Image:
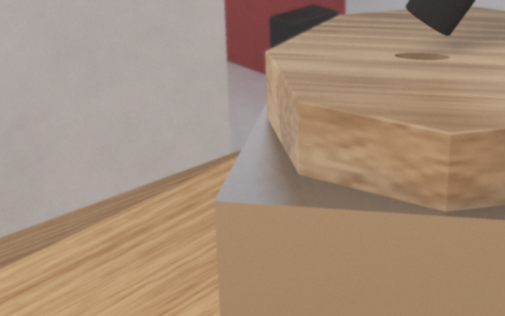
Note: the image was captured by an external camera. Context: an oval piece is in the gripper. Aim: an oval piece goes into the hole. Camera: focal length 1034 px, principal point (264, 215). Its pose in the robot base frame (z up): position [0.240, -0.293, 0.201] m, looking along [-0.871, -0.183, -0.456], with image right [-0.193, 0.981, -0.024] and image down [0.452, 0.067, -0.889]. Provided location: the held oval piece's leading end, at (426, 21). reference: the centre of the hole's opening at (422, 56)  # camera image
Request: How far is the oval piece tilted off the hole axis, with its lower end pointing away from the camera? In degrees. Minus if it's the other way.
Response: 4
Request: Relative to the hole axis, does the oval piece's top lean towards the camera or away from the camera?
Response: towards
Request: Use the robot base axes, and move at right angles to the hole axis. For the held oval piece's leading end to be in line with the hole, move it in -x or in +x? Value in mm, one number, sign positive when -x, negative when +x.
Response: -0.5
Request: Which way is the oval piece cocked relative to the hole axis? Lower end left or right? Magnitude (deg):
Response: left, 32°
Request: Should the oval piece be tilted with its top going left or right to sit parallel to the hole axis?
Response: left
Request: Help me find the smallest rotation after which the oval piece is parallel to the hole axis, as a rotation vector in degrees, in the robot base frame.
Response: [32, -2, 0]
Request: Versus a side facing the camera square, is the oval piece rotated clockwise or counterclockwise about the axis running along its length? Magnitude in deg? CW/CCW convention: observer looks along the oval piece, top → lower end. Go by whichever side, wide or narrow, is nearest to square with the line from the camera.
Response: counterclockwise, 6°
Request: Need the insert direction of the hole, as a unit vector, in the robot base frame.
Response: [0.00, 0.00, -1.00]
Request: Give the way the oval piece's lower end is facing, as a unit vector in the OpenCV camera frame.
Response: [-0.49, 0.70, 0.51]
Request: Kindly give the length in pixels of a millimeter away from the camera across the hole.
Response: 1.4
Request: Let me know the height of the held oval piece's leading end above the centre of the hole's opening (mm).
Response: 7.9 mm
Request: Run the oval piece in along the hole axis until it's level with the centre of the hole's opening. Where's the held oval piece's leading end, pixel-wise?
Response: (425, 55)
